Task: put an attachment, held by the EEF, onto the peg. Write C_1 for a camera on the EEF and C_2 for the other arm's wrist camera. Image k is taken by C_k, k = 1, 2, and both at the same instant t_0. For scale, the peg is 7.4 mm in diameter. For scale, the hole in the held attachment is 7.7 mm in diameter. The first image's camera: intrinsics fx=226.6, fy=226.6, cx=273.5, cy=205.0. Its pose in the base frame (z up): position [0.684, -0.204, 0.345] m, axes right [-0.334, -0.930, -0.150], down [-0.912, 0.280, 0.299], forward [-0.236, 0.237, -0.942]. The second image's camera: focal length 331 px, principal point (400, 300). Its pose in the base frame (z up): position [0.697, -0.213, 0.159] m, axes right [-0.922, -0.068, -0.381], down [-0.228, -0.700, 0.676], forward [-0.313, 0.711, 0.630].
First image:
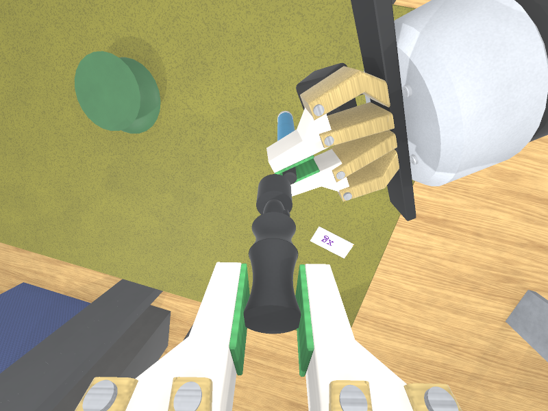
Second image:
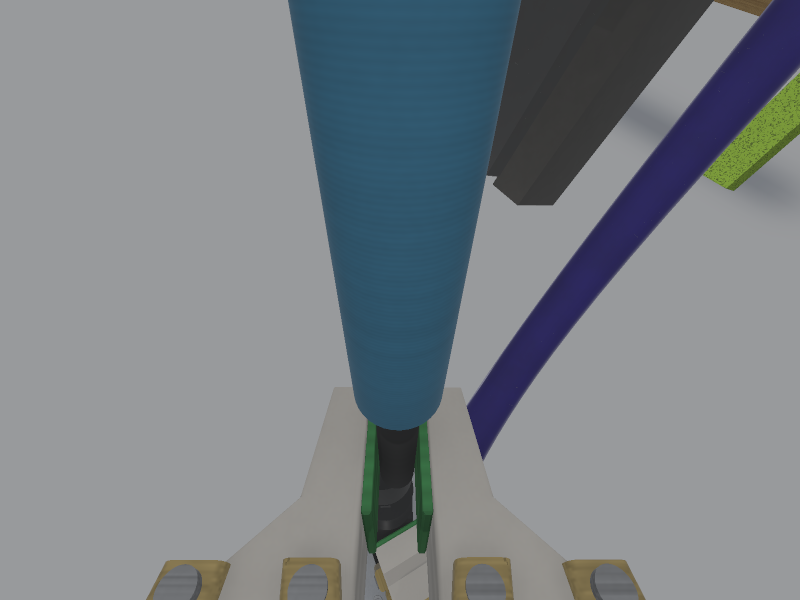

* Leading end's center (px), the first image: (274, 187)
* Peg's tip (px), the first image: (289, 179)
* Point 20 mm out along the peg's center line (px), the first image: (291, 203)
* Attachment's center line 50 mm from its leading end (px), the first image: (272, 280)
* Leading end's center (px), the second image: (382, 455)
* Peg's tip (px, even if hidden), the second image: (396, 471)
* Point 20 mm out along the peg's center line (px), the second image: (396, 498)
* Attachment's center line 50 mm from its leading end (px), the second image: (388, 507)
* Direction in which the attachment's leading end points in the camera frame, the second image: [-0.01, -0.71, -0.71]
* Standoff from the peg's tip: 8.6 mm
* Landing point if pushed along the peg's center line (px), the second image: (381, 441)
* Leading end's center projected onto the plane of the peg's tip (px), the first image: (274, 178)
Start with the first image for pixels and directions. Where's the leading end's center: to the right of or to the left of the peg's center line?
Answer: Left
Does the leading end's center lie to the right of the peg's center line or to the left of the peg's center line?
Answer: Left
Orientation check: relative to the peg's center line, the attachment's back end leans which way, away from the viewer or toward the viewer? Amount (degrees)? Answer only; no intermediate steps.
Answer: Away, 1°
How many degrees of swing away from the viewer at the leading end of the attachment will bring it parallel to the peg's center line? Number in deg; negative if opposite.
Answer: 1
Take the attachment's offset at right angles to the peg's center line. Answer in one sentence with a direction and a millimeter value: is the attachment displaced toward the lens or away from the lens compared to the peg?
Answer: It is displaced 0.9 mm toward the lens.
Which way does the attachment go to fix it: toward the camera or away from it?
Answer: Away from the camera, 0.9 mm.
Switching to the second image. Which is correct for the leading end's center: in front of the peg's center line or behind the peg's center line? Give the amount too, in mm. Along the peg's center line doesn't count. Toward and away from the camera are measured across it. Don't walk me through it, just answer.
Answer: Behind, 6.8 mm
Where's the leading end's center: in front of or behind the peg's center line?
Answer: Behind
